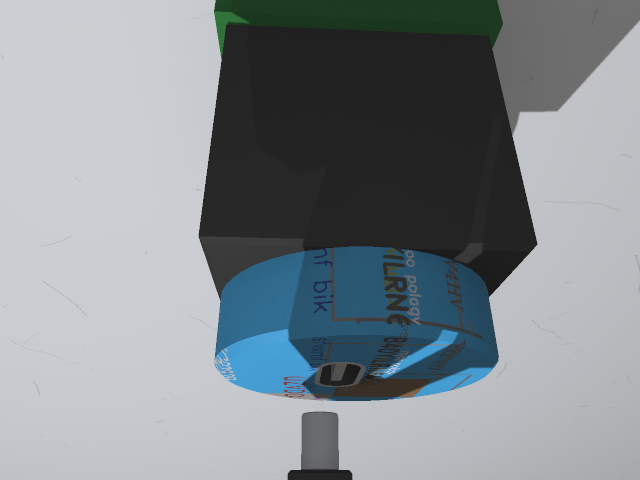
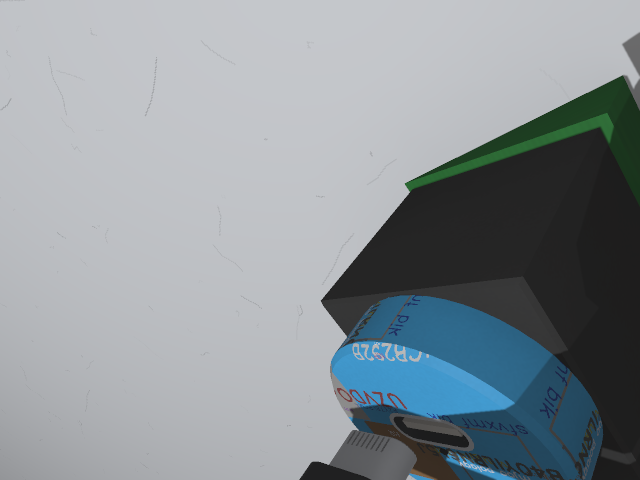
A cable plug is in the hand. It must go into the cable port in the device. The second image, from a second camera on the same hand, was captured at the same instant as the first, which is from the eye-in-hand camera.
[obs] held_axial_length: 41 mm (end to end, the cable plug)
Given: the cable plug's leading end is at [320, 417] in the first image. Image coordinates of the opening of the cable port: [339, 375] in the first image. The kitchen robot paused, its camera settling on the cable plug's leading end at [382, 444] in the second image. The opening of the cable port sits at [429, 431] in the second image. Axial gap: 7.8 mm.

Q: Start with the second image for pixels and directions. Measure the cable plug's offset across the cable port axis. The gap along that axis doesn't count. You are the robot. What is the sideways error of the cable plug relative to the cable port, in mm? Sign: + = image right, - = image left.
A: -7.4 mm

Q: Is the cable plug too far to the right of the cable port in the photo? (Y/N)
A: N

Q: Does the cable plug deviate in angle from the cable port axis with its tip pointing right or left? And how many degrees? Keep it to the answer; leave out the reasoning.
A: Right, 1 degree

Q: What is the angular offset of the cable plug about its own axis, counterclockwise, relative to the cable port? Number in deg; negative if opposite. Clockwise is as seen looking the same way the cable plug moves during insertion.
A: 3

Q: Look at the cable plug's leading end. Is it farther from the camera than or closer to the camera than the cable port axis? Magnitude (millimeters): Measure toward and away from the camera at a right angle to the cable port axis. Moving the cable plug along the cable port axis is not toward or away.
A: Farther, 2.4 mm

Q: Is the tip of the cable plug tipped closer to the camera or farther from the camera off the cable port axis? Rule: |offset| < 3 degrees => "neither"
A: neither
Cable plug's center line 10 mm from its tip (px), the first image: [320, 466]
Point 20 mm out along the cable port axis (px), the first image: [340, 476]
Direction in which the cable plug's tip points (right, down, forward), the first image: [0.00, -0.90, 0.44]
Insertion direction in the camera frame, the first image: [0.00, -0.88, 0.48]
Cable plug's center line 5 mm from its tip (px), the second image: [371, 463]
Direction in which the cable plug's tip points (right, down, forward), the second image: [0.58, -0.62, 0.53]
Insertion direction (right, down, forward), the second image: [0.56, -0.61, 0.56]
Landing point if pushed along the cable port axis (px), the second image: [398, 416]
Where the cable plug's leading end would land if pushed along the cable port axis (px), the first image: [320, 382]

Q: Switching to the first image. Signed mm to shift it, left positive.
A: -4.3 mm
